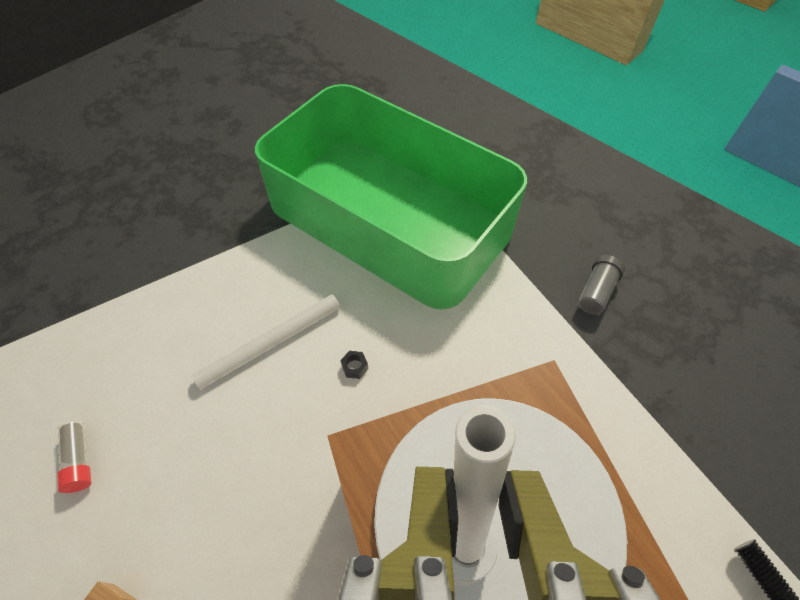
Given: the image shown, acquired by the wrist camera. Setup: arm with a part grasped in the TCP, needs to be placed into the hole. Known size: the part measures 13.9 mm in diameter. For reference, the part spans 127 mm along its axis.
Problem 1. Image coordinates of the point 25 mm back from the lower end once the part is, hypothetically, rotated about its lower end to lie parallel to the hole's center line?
(474, 536)

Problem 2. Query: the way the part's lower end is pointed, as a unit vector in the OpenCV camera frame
[0.06, 0.58, 0.81]

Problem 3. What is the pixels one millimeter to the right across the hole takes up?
2.3

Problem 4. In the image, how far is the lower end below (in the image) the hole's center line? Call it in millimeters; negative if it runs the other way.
0

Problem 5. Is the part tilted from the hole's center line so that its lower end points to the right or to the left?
Right

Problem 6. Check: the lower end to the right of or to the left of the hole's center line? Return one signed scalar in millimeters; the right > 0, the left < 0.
0

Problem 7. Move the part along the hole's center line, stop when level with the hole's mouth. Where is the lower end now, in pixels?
(466, 546)

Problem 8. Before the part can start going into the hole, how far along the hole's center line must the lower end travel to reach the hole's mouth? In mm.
Unclear when looking along the axis: about 0 to 18 mm. A side view would help.

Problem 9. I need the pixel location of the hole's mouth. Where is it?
(466, 546)

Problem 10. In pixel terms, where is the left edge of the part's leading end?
(451, 545)

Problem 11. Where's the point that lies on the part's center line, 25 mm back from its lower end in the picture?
(469, 532)

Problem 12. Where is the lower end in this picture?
(467, 545)
